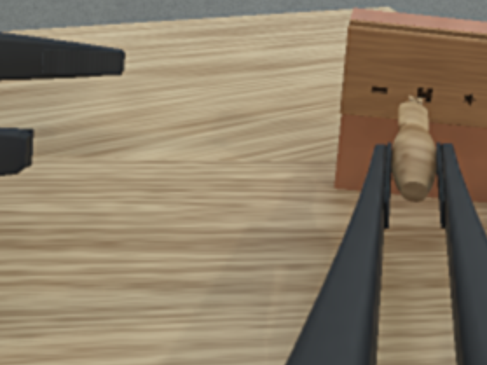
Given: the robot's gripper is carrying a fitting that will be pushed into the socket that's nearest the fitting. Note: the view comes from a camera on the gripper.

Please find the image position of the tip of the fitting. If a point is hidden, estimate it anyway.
(413,99)
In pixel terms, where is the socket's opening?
(424,94)
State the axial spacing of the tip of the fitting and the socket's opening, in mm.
5.1
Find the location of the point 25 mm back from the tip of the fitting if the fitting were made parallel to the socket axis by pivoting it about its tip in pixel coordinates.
(414,131)
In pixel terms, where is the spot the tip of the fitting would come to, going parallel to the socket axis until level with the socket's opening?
(413,93)
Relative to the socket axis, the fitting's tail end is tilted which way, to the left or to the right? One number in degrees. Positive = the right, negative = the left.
-1
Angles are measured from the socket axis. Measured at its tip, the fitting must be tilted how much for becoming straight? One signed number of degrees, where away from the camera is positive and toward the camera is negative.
+4°
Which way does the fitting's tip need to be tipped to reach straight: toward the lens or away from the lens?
Away from the lens, by 4°.
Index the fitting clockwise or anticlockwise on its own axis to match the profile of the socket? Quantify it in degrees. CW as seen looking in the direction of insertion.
Unclear from this view: somewhere between 13 deg clockwise and 20 deg anticlockwise. I'd look again from closer, or from another side.
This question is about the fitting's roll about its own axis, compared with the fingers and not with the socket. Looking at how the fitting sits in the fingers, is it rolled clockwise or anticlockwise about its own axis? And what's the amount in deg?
Hard to tell from this view: probably between 36 deg clockwise and 2 deg clockwise. A closer look or another angle would help.
